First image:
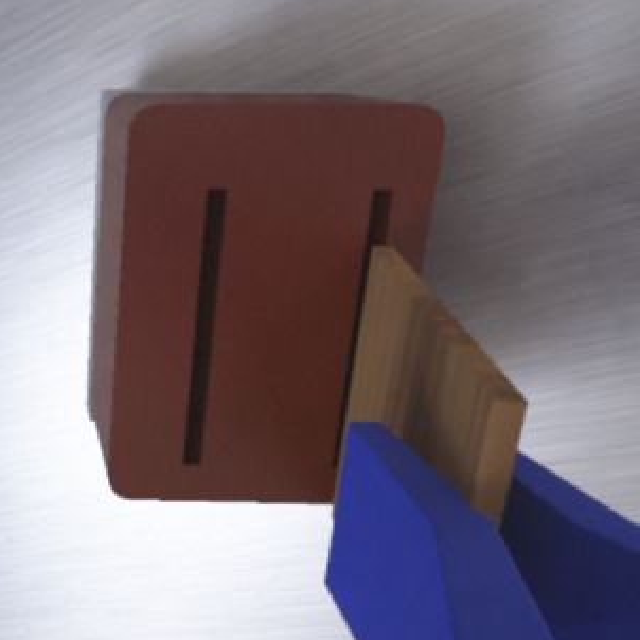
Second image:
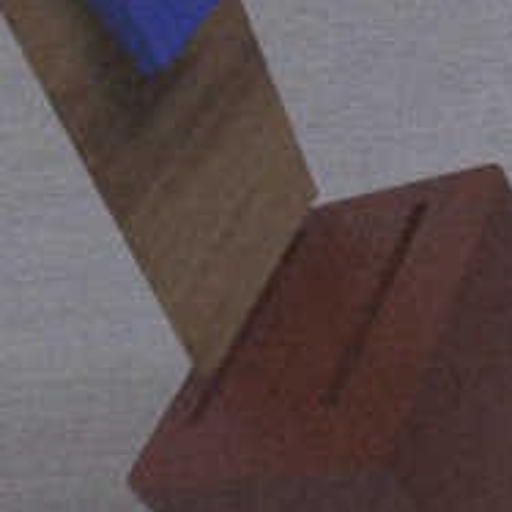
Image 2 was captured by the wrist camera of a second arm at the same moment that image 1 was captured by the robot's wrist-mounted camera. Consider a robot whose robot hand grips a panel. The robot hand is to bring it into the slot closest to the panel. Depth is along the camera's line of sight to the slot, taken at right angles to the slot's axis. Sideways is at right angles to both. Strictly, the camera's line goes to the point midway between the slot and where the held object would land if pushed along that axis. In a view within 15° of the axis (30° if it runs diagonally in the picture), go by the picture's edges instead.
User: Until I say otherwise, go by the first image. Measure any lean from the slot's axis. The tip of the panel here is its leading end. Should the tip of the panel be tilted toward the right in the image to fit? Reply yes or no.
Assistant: no
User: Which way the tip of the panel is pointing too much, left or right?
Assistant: It points too much to the right.
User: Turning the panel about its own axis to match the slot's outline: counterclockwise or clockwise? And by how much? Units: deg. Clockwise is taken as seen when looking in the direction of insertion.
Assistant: 0°
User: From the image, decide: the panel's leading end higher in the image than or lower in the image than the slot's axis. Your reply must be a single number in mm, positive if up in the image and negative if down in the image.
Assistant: -9
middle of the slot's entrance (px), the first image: (361, 336)
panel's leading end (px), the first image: (359, 388)
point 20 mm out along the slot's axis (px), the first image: (406, 373)
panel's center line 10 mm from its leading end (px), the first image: (368, 408)
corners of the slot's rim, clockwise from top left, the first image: (373, 189), (394, 189), (349, 468), (331, 468)
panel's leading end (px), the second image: (263, 278)
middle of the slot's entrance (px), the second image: (252, 319)
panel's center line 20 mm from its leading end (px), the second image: (223, 191)
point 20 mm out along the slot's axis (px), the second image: (191, 235)
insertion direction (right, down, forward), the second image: [0.46, 0.72, 0.52]
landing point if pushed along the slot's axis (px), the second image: (269, 286)
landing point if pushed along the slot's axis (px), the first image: (355, 383)
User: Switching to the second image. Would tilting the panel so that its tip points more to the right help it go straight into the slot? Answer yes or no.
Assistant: yes
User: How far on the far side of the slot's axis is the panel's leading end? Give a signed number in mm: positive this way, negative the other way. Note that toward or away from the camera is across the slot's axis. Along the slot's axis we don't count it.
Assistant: 7
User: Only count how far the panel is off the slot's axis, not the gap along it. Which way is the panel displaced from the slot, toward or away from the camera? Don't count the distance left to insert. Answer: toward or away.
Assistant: away
